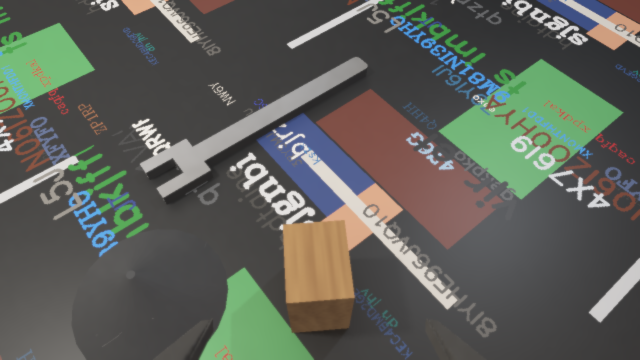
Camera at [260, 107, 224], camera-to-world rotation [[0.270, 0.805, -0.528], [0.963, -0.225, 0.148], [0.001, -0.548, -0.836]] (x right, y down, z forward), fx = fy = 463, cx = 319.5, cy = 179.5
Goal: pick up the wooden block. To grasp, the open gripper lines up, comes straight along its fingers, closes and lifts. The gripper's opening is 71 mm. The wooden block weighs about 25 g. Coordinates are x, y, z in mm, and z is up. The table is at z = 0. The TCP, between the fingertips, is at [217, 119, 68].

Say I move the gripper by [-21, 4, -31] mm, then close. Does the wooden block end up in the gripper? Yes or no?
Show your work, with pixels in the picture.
Open fingertips: [230, 295] and [400, 294]
Their height above the table: 37 mm
Way in: clear.
The fingers overlap it by 9 mm from their tips.
Width at the pads: 26 mm
Once gripped, the pads press on it head-on.
Weight: about 25 g
Center of mass: [317, 278]
The pads can hold that.
Answer: Yes

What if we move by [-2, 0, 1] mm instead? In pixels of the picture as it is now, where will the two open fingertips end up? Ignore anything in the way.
[210, 319] and [423, 318]
